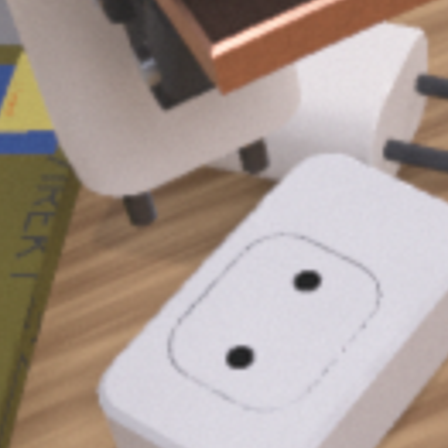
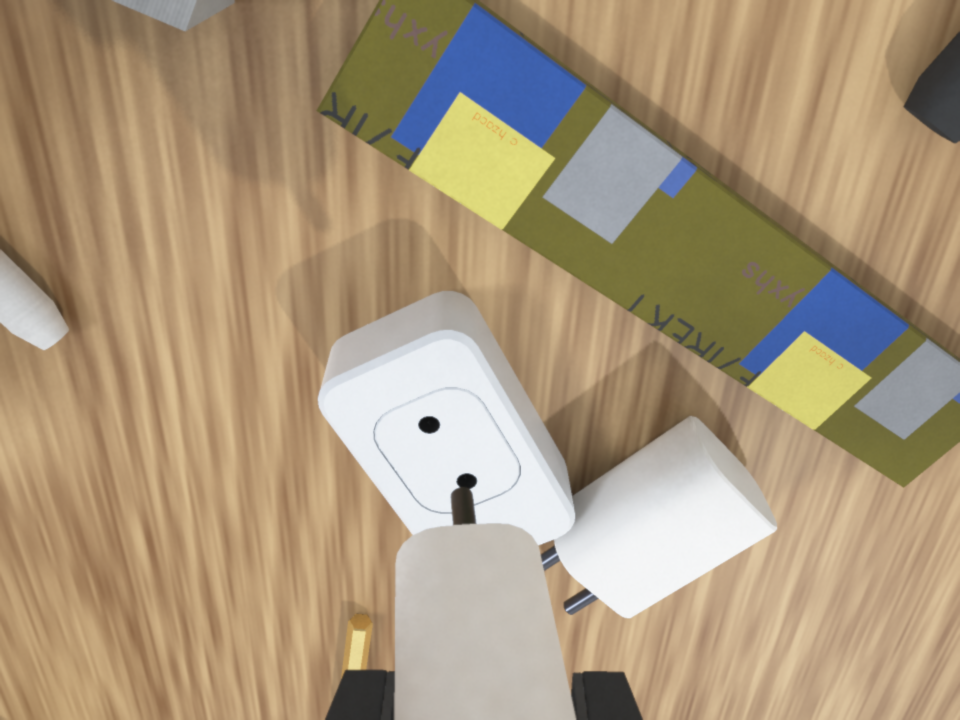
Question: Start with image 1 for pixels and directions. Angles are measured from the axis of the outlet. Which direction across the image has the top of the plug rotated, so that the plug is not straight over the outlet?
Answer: Left
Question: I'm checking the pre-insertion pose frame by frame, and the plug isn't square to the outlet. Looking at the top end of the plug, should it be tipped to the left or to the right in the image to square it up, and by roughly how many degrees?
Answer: To the right, about 3°
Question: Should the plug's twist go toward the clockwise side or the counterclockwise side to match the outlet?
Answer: counterclockwise
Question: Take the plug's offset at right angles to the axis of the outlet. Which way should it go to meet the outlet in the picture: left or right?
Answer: Right
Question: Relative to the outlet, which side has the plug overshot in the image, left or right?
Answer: Left
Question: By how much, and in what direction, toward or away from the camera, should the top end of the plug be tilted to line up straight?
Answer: 3° toward the camera
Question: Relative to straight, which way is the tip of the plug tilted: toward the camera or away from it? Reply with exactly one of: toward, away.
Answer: toward
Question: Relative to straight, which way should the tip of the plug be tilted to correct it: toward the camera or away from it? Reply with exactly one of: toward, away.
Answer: away
